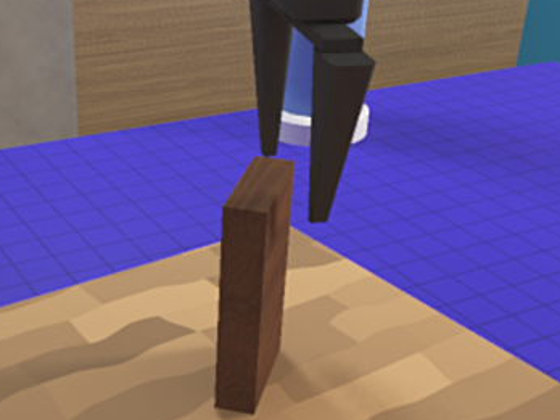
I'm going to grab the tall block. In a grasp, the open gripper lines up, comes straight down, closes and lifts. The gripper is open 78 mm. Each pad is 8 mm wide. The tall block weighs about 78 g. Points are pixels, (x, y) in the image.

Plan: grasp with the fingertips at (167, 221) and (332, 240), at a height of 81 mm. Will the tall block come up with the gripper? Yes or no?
Yes
